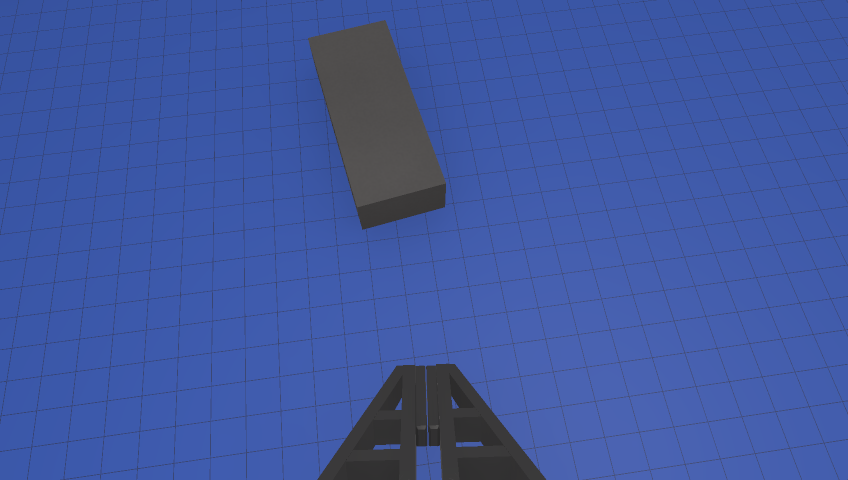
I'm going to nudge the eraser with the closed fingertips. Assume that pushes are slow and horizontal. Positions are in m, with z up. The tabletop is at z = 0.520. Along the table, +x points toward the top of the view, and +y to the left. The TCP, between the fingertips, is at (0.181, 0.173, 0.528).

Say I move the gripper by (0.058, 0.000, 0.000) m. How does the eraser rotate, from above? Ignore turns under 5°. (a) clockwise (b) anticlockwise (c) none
b
